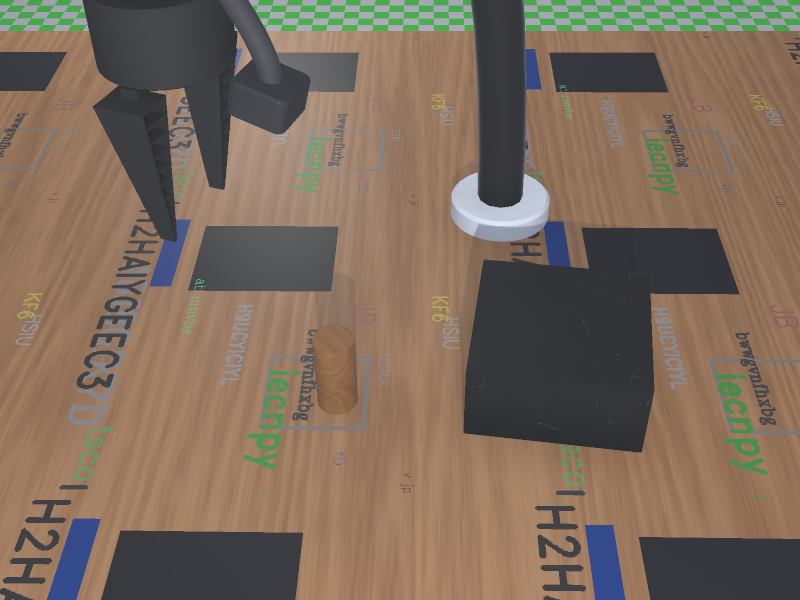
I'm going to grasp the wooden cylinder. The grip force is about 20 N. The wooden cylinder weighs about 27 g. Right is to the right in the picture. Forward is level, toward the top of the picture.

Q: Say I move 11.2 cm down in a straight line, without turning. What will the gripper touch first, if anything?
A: Nothing
